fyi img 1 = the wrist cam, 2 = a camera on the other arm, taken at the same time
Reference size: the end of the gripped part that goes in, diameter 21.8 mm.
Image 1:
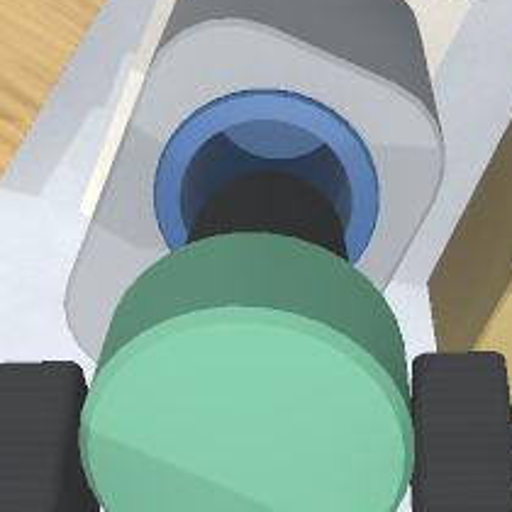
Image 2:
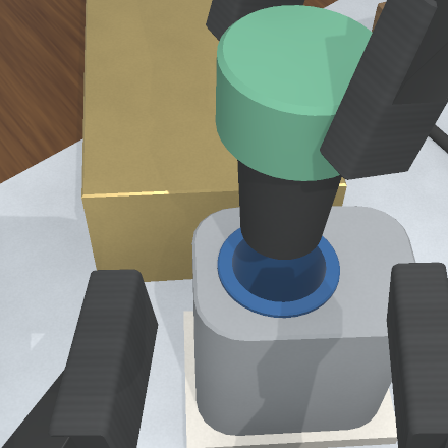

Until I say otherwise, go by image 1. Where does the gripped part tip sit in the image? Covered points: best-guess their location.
[268, 242]
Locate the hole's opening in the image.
[265, 203]
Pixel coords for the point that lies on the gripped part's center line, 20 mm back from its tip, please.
[259, 323]
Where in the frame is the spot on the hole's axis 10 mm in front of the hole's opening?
[261, 236]
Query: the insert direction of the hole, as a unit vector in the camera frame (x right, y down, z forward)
[0.05, -0.56, 0.82]
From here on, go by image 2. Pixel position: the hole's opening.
[279, 263]
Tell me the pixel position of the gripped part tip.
[281, 227]
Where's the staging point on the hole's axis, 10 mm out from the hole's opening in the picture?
[283, 236]
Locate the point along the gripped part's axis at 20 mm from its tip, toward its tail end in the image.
[290, 161]
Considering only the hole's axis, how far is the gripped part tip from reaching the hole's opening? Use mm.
12.1 mm
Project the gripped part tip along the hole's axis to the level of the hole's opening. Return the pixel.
[276, 261]
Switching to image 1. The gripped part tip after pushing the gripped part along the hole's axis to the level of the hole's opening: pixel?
[272, 202]
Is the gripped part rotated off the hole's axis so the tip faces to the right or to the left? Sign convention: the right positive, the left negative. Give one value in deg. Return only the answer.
0
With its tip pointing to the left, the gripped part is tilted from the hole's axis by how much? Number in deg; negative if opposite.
0
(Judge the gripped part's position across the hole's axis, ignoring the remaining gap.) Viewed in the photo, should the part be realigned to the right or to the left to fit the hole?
Left
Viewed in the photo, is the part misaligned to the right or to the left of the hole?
Right
